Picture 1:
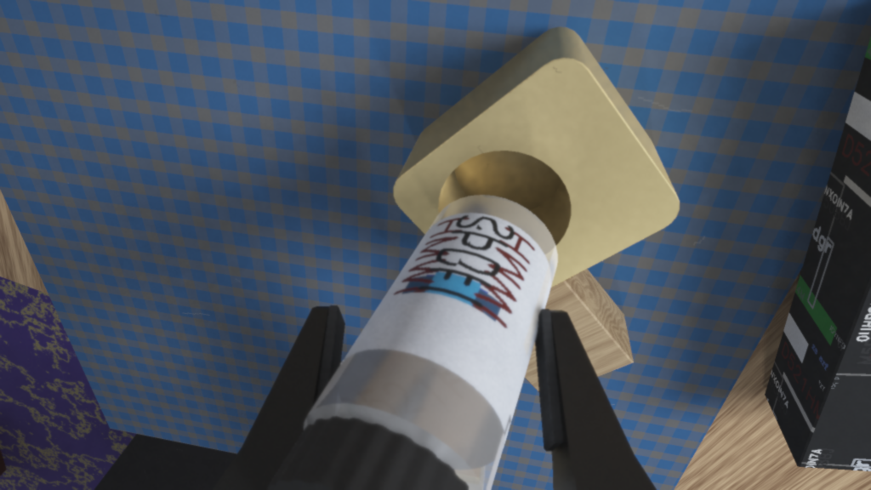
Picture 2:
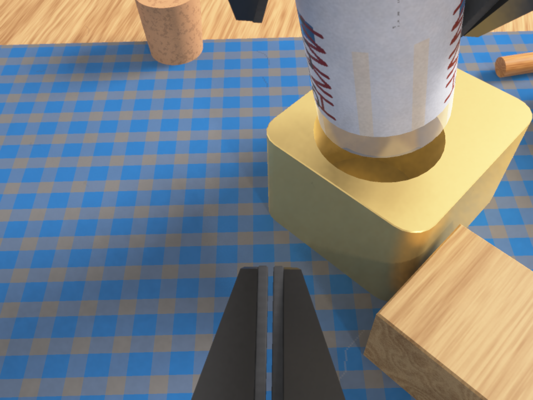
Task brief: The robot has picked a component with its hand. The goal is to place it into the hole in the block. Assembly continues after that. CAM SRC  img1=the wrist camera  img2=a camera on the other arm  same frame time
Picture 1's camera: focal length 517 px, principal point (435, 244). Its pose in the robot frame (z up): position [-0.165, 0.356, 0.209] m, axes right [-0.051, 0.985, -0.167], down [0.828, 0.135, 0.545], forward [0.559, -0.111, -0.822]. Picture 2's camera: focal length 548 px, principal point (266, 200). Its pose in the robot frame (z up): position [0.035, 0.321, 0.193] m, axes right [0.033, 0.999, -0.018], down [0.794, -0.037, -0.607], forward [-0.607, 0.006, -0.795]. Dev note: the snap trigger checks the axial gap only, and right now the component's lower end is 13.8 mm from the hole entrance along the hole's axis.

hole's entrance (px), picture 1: (503, 212)
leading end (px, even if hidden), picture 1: (493, 247)
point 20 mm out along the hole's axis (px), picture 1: (498, 247)
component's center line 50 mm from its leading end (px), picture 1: (432, 378)
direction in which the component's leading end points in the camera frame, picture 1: [0.35, -0.58, 0.74]
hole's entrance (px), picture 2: (378, 132)
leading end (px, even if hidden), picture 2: (383, 108)
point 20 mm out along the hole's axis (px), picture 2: (389, 82)
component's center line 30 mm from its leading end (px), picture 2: (379, 27)
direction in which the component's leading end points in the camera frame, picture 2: [0.20, 0.52, 0.83]
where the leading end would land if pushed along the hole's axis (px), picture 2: (376, 141)
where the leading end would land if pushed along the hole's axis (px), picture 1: (497, 223)
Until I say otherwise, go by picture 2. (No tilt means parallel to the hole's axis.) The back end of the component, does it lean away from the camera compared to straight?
No
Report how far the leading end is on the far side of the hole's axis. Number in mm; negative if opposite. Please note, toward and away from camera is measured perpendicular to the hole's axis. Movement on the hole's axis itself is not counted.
-4.4
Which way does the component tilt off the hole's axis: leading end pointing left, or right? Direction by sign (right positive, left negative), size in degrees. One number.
9
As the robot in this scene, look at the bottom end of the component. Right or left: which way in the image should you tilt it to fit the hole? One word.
left
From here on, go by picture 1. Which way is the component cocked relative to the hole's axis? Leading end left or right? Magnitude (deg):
right, 11 degrees
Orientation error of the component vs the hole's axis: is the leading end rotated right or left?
right
